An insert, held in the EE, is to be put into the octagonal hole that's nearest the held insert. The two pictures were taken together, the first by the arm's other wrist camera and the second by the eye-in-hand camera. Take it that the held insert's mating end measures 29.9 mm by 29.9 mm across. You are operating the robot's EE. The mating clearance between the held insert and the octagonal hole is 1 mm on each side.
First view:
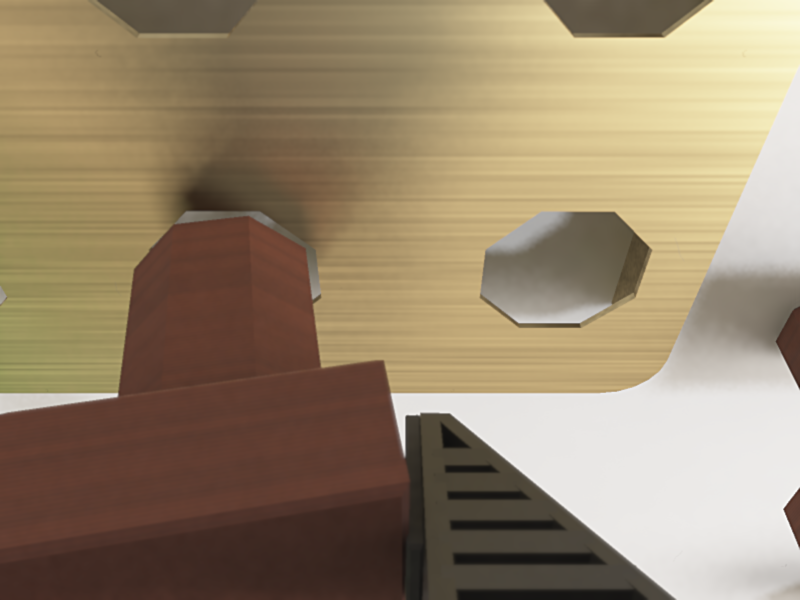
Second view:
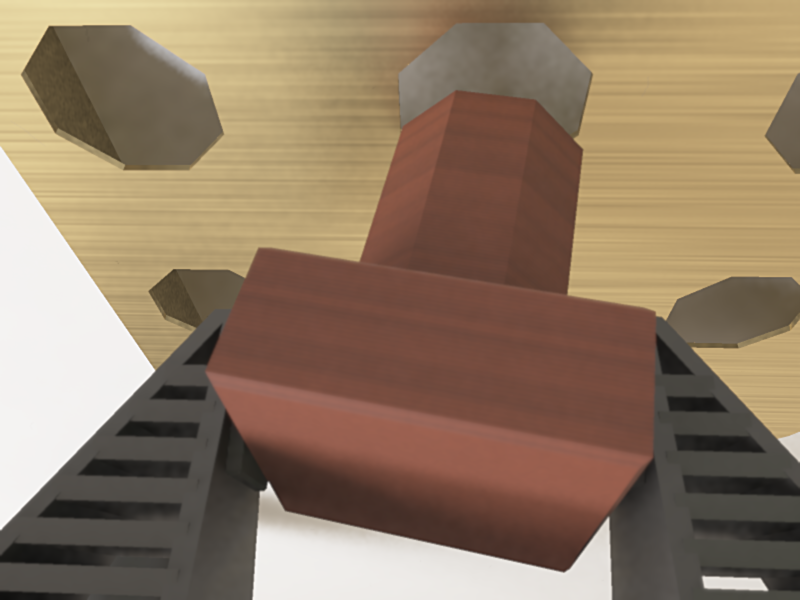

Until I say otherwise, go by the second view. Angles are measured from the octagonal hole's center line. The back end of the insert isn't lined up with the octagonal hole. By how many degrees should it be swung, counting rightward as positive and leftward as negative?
+10°
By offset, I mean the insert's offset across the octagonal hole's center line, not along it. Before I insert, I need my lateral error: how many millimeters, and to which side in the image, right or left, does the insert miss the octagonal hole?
0.8 mm, left
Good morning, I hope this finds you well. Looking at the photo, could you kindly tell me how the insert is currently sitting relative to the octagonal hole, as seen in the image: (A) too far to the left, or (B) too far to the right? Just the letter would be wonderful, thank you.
A
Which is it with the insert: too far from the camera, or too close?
Too far from the camera, 5.7 mm.
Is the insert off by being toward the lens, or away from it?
Away from the lens, 5.7 mm.
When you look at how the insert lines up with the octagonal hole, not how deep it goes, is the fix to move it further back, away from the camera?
No
